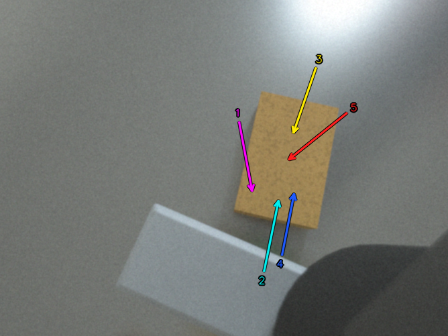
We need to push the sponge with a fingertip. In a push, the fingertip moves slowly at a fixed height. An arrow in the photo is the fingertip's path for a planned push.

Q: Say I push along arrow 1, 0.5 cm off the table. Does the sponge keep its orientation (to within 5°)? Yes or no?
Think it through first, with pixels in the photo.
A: The push goes from (239, 122) to (252, 190).
In the photo, it goes mostly down.
The center of mass is at (285, 161).
The push's line passes left of the center of mass.
Pushing down, left of the center of mass, turns it counterclockwise.
Answer: No
